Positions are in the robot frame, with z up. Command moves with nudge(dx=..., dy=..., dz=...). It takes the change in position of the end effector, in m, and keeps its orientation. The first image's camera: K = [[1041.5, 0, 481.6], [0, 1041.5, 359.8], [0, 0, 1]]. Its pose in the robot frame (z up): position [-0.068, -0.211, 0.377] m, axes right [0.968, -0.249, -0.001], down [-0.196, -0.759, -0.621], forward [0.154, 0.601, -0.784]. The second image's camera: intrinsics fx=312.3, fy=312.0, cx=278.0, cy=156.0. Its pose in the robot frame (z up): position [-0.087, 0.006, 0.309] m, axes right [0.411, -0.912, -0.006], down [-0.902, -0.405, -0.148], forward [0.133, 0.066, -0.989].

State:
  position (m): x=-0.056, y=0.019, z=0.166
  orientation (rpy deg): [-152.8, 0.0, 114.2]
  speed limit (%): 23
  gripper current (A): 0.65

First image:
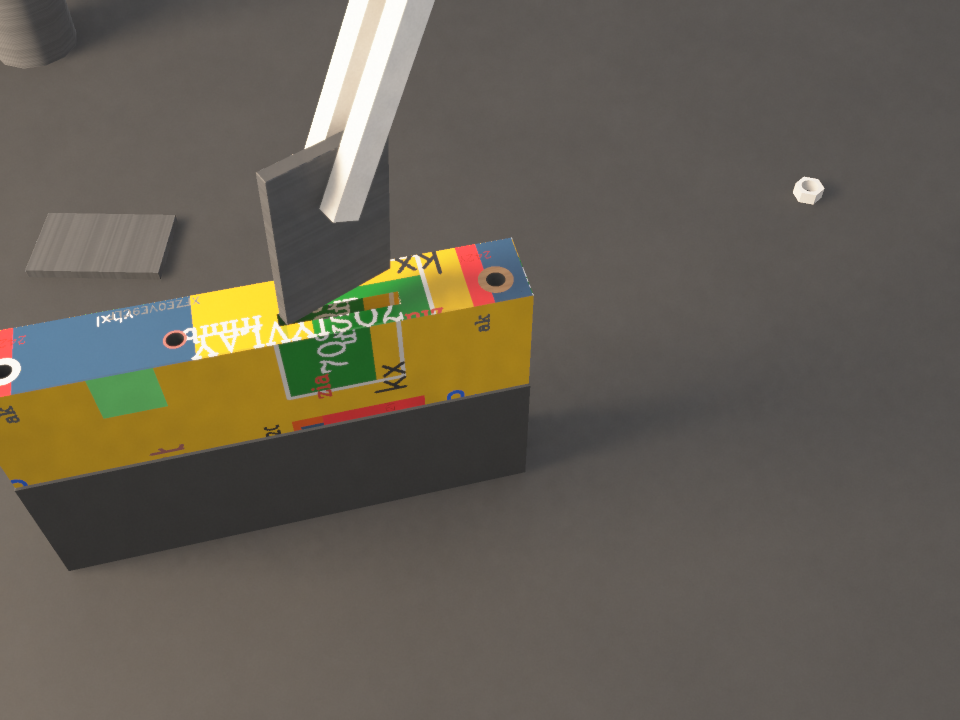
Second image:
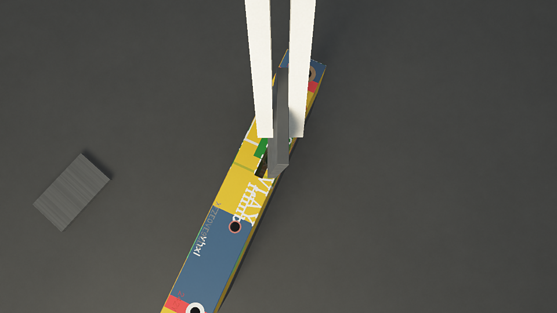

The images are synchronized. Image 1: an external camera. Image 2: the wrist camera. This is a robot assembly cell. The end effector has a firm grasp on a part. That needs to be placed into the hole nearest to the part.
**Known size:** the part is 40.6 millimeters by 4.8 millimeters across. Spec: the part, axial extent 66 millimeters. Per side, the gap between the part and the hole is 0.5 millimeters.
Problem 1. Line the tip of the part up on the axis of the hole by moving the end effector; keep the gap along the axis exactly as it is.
nudge(dx=0.000, dy=0.000, dz=0.000)
